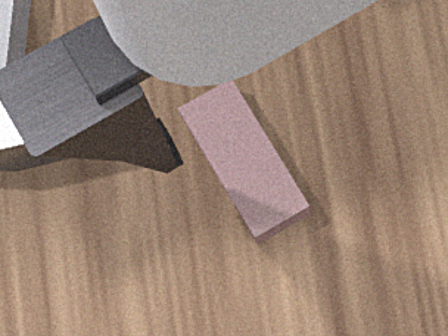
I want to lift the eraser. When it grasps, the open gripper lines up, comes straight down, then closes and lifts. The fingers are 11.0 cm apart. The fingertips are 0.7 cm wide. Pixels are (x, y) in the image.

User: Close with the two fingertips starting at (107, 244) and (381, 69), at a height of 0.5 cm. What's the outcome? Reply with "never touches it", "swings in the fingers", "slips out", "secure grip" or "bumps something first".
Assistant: secure grip
